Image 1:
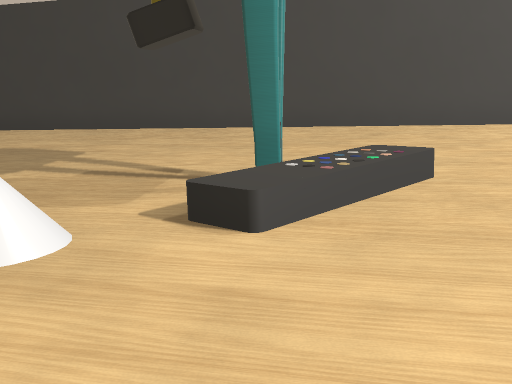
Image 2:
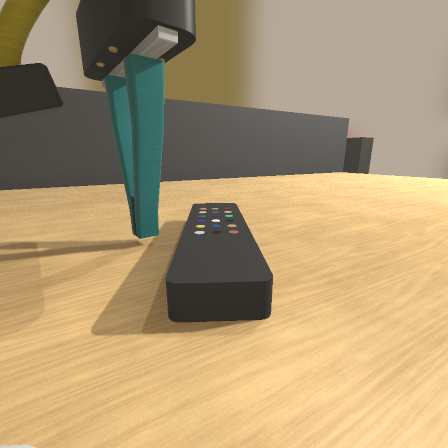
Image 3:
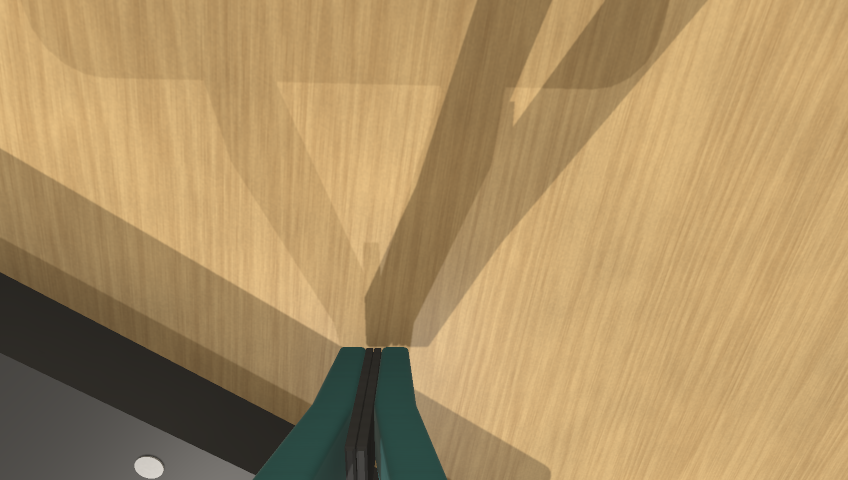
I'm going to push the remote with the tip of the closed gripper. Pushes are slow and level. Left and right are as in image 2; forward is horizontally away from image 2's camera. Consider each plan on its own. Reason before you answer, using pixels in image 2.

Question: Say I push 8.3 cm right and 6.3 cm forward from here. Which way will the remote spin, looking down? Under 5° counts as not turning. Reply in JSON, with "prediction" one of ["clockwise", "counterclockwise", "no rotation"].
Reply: Center of mass: (216, 236)
Path: (145, 234) to (239, 216)
Looking along the push, its line passes 4.6 cm left of the center of mass.
Pushing on the left turns it clockwise.
Answer: {"prediction": "clockwise"}

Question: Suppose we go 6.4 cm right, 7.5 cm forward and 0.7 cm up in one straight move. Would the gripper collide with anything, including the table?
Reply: Path of the gripper's tip: (145, 234) to (222, 207)
Height above the table: 0.8 cm to 1.5 cm
After 3.3 cm, a finger hits the remote at (189, 214).
Answer: Yes.

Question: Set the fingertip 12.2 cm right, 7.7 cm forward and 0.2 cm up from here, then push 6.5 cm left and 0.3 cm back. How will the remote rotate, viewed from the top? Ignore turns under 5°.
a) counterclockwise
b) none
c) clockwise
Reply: Center of mass: (216, 236)
Path: (273, 211) to (216, 212)
Looking along the push, its line passes 8.6 cm right of the center of mass.
Pushing on the right turns it counterclockwise.
Answer: a

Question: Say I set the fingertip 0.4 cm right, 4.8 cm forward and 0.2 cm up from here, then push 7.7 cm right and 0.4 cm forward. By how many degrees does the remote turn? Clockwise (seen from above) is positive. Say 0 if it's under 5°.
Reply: Center of mass: (216, 236)
Path: (163, 217) to (239, 216)
Looking along the push, its line passes 6.3 cm left of the center of mass.
Pushing on the left turns it clockwise.
Answer: 31

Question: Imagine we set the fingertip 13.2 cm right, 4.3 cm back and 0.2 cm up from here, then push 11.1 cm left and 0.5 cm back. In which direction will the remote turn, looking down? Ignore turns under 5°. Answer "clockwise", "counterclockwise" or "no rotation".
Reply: Center of mass: (216, 236)
Path: (322, 250) to (154, 253)
Looking along the push, its line passes 3.4 cm left of the center of mass.
Pushing on the left turns it clockwise.
Answer: clockwise

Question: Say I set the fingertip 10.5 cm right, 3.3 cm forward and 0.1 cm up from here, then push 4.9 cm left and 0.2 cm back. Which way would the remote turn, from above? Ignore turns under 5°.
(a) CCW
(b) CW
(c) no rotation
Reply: Center of mass: (216, 236)
Path: (264, 222) to (213, 222)
Looking along the push, its line passes 4.3 cm right of the center of mass.
Pushing on the right turns it counterclockwise.
Answer: a
